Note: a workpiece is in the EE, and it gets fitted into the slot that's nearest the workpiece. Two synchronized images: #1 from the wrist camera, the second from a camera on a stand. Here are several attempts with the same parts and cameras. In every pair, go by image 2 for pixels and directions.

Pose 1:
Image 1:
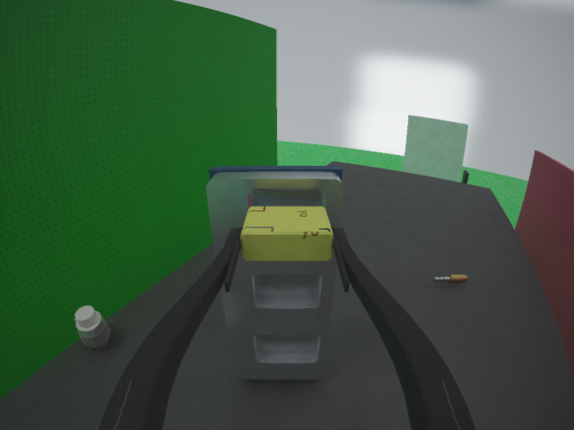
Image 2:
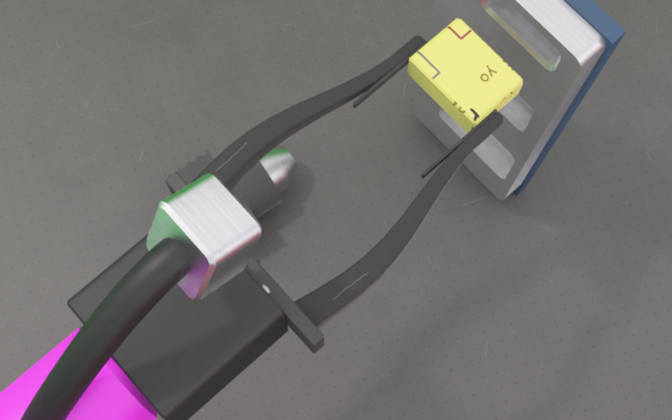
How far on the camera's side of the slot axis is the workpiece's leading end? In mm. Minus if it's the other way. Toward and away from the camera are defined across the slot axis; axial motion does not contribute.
0.0

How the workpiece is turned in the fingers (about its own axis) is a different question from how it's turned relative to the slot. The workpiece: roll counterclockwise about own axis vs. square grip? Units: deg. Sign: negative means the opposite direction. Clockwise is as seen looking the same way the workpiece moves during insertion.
0

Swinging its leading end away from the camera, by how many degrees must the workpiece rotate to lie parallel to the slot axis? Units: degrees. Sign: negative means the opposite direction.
0
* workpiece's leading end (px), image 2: [488, 55]

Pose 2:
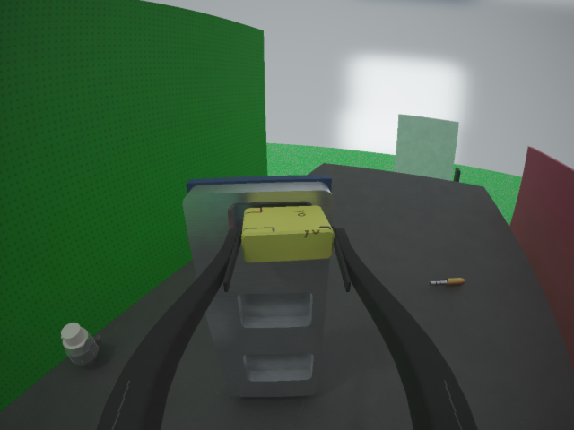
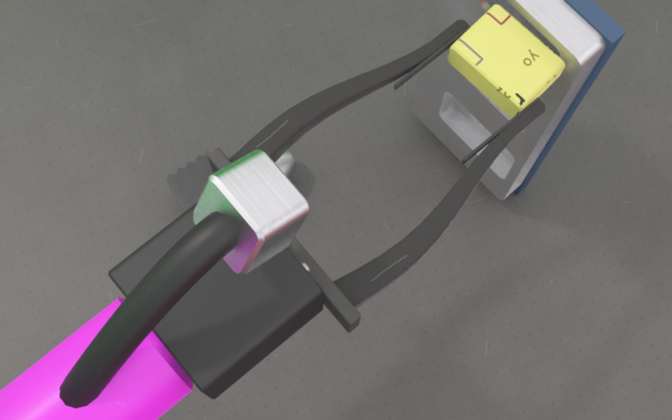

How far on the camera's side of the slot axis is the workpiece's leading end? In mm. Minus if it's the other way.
2.3

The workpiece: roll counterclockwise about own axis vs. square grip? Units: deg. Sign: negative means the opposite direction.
0

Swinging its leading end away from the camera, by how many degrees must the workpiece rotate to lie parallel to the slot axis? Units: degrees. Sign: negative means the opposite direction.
-1
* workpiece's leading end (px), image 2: [528, 39]

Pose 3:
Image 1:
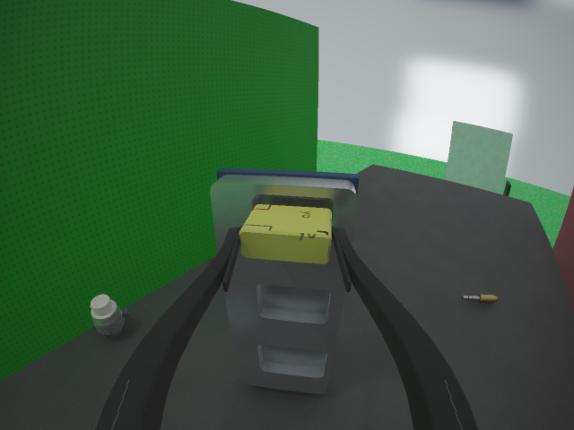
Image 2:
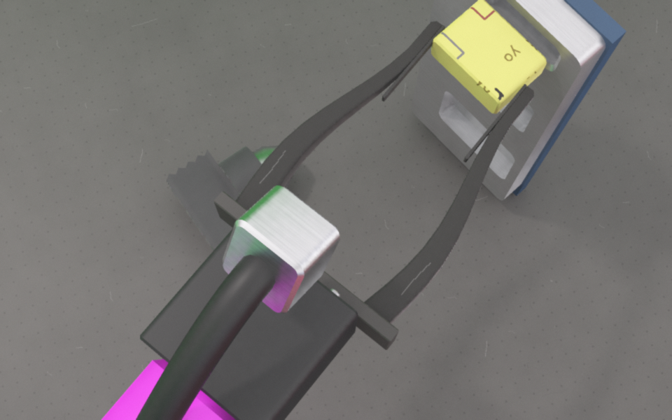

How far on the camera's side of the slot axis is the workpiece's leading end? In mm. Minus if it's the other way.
-0.6

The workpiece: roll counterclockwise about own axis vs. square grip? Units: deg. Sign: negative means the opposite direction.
0

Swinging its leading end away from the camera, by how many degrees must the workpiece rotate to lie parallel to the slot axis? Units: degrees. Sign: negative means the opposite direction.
0
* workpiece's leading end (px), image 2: [511, 35]

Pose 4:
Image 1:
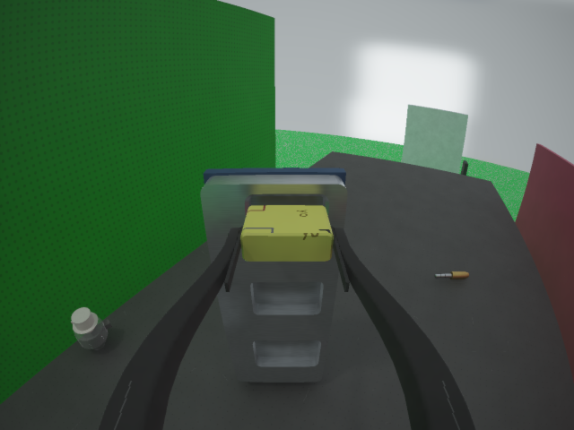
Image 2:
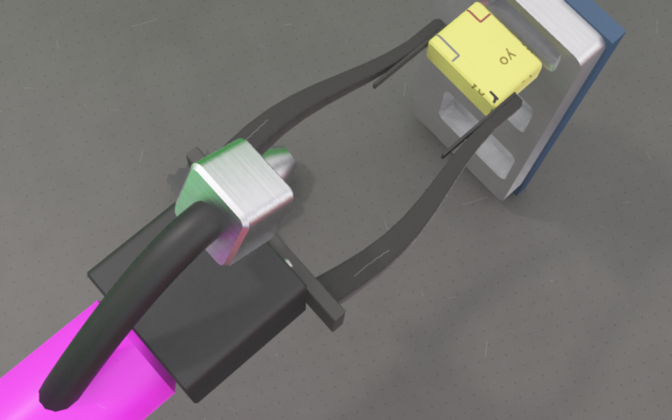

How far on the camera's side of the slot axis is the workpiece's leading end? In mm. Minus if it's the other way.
0.0

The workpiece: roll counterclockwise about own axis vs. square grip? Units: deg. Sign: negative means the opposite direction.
0

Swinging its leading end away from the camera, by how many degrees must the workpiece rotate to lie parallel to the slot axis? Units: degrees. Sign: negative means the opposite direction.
0
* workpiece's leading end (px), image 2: [507, 38]

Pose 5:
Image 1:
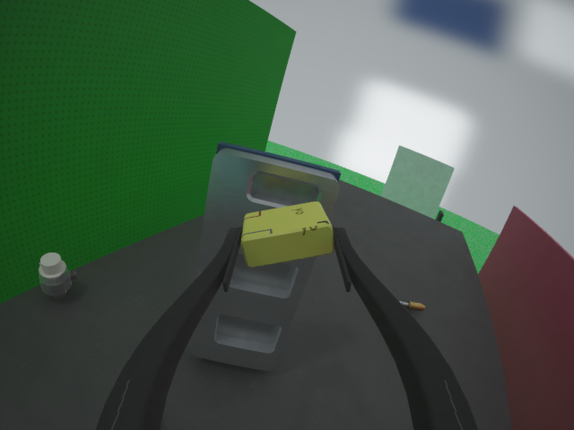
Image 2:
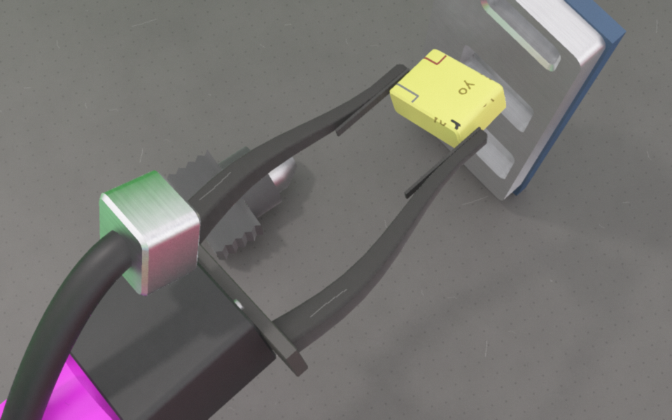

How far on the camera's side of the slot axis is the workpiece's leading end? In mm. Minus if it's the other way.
-3.5

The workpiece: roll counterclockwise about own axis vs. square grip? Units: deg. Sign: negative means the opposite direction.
9

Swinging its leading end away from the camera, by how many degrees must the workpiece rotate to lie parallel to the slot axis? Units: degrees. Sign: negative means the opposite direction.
-3
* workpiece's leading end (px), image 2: [470, 76]

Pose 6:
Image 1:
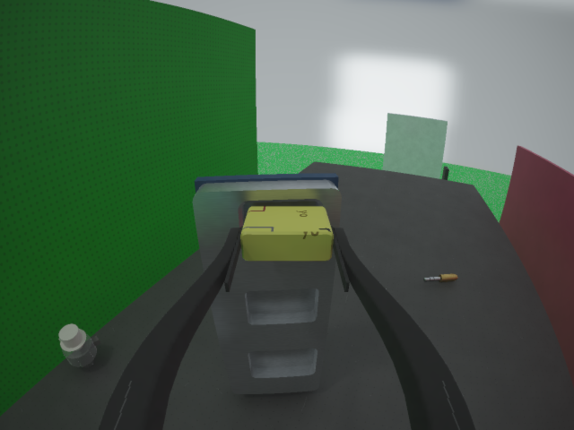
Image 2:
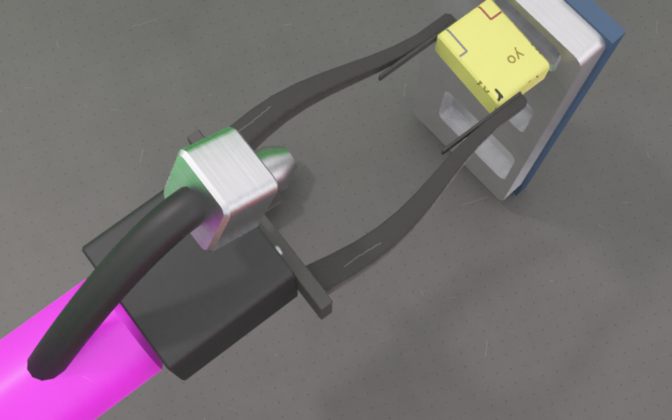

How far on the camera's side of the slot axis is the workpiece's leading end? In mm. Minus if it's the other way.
1.9

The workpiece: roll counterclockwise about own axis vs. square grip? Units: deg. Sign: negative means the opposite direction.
0

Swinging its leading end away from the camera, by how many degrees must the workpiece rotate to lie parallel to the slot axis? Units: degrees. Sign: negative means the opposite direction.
1
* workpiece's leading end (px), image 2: [517, 38]
